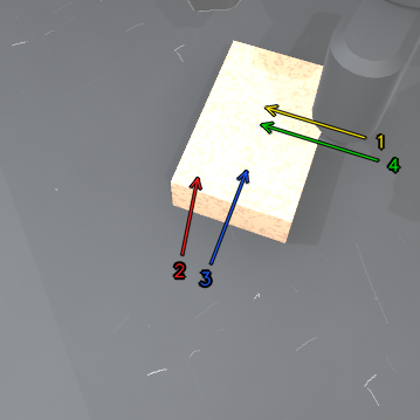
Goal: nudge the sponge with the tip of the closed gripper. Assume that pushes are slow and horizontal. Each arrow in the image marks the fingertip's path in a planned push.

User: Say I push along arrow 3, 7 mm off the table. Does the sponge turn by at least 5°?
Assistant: No.

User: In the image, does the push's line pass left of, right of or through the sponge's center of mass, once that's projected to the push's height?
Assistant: Through it

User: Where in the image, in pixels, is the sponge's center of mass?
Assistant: (258, 137)

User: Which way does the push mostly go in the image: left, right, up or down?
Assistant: up

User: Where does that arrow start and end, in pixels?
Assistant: From (211, 263) to (246, 171)
